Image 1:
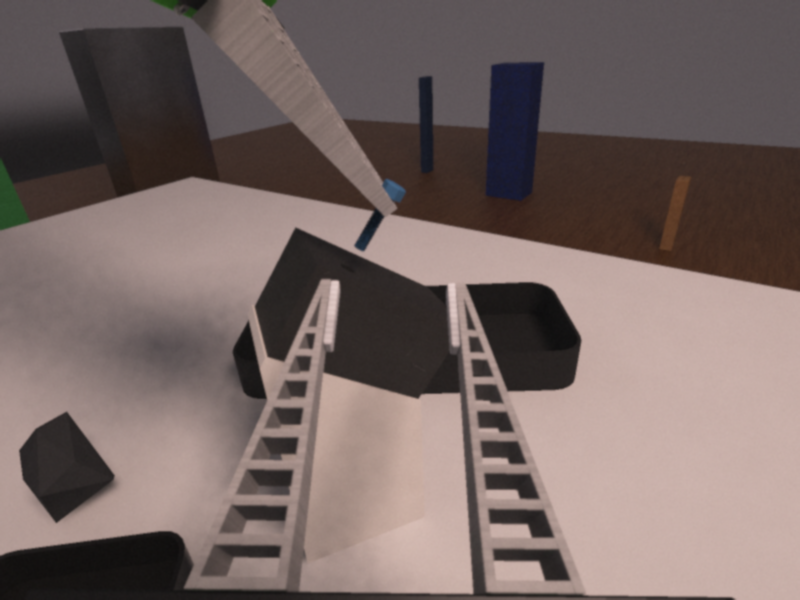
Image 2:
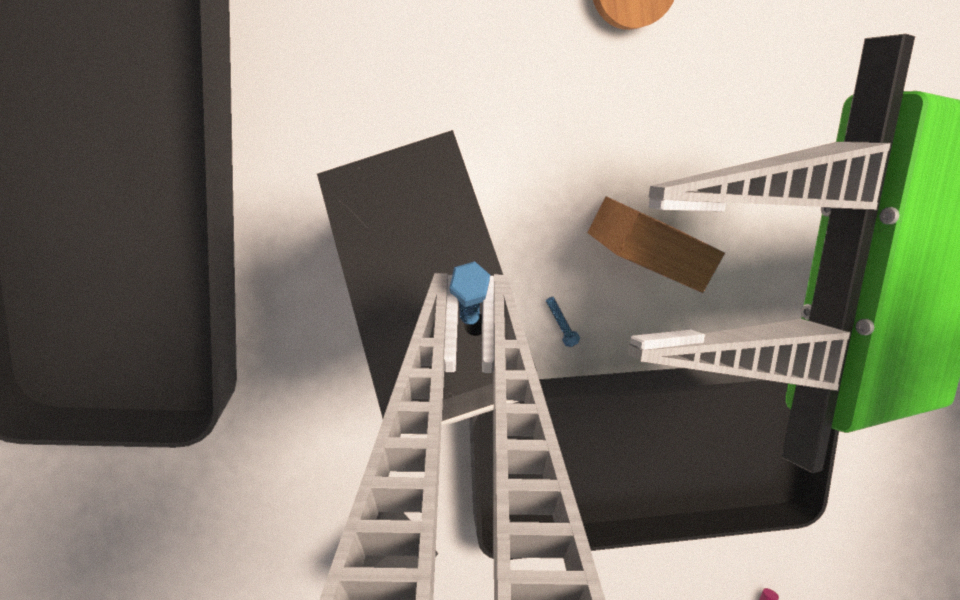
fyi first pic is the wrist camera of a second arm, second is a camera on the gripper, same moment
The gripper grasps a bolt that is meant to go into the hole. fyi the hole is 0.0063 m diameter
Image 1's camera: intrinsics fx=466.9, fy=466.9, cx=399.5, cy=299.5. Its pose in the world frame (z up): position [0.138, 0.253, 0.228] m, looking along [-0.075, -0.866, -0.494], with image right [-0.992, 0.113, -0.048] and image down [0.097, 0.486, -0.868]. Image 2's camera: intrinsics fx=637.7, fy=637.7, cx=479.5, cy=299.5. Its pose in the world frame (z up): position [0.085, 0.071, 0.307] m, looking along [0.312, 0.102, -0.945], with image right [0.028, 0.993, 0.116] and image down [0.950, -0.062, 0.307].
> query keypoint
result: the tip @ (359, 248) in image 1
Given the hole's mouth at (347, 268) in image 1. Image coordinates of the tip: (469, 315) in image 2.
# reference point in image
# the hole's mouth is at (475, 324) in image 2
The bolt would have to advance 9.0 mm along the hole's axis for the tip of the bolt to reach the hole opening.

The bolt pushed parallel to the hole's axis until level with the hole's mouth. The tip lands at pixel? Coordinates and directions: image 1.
(348, 268)

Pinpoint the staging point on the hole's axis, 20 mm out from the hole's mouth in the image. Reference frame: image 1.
(372, 223)

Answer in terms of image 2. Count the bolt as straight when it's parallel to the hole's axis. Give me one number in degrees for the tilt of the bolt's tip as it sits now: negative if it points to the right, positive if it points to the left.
+5°

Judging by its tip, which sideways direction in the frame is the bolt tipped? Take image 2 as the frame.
Left

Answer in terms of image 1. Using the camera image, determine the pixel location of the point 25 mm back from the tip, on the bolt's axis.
(391, 192)

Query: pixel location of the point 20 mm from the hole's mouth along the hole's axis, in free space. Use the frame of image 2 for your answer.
(469, 304)

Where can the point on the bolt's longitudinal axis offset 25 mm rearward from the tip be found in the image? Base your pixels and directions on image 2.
(469, 285)

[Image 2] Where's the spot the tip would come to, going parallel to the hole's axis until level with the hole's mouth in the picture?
(472, 323)
